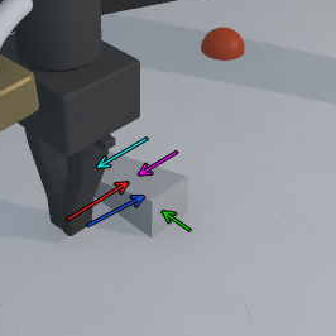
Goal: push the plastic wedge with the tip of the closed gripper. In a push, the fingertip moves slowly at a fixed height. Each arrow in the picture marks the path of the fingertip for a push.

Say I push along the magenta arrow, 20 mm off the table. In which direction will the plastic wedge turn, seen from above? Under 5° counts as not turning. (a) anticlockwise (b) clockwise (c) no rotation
c
